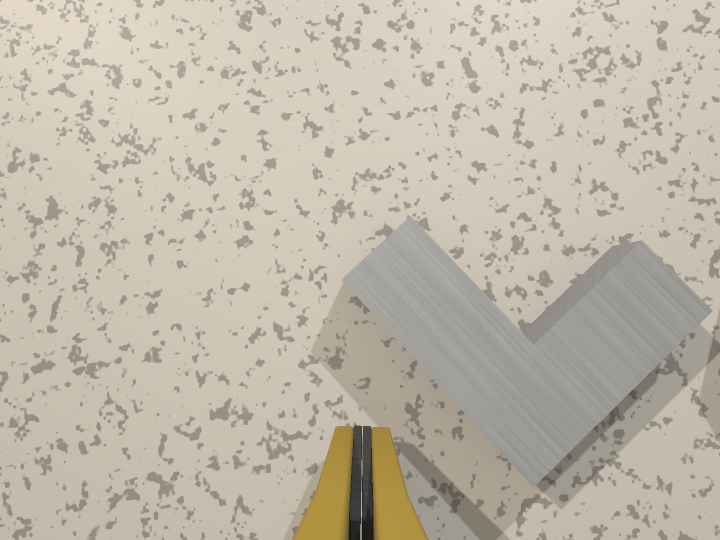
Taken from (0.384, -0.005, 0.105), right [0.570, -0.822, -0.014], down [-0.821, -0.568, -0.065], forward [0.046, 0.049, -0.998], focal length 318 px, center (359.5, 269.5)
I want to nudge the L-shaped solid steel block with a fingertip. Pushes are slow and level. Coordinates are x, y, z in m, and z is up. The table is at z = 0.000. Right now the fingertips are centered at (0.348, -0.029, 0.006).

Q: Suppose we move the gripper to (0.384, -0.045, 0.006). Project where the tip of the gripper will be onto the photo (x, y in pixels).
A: (474, 365)

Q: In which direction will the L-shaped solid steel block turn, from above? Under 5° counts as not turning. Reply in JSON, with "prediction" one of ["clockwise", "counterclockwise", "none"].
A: {"prediction": "none"}
